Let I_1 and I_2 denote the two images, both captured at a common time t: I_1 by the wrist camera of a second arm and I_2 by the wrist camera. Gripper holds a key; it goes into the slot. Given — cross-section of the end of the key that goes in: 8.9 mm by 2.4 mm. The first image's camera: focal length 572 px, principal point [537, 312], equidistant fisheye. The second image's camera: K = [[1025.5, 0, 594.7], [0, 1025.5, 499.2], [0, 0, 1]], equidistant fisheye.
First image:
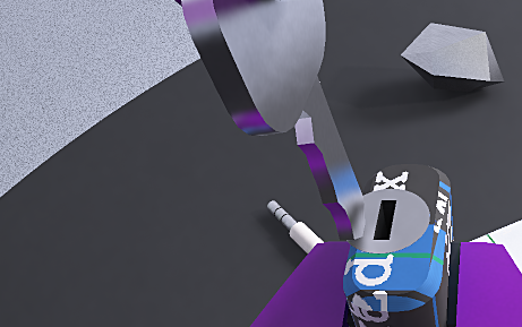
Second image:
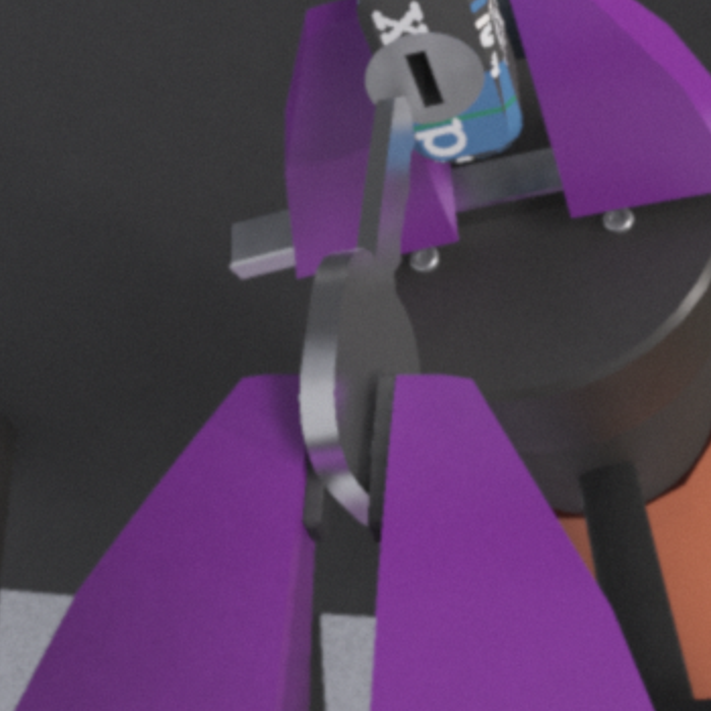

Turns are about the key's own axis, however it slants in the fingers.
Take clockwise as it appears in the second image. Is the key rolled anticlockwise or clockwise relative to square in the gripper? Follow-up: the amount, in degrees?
13° anticlockwise
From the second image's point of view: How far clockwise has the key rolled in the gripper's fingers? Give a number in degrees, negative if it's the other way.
-13
